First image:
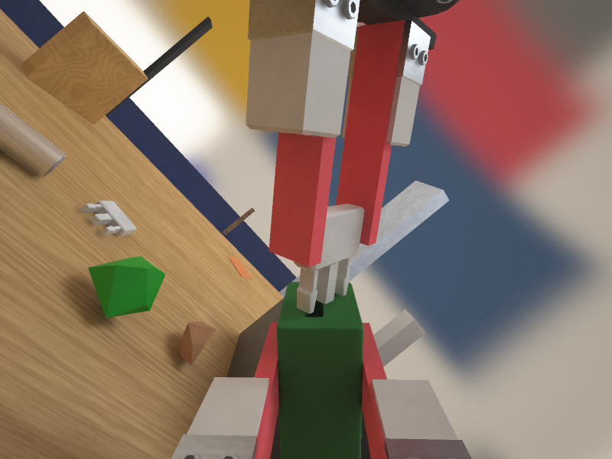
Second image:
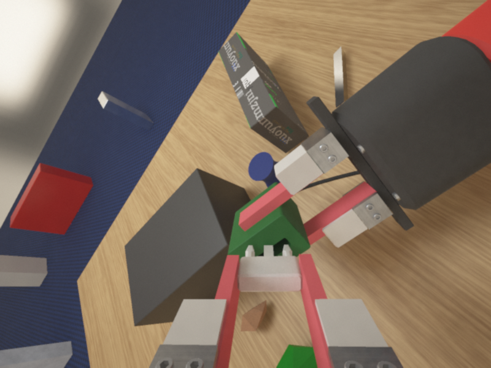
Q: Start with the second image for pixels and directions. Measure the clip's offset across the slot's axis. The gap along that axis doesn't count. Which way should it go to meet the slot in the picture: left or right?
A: Right
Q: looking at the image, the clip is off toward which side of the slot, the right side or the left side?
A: the left side
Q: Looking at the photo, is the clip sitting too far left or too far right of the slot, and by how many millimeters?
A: Too far left, 1.1 mm
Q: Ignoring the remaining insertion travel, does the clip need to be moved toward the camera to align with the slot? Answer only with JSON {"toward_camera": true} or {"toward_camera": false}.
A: {"toward_camera": false}
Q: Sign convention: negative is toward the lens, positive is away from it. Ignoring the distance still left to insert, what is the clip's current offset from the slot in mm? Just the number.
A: -3.1
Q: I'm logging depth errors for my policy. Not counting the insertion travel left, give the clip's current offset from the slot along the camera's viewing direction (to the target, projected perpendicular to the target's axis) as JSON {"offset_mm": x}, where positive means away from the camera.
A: {"offset_mm": -3.1}
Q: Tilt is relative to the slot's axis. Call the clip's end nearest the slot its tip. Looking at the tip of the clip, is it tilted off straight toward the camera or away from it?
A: Away
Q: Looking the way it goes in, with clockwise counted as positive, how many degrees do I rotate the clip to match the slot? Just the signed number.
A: -37
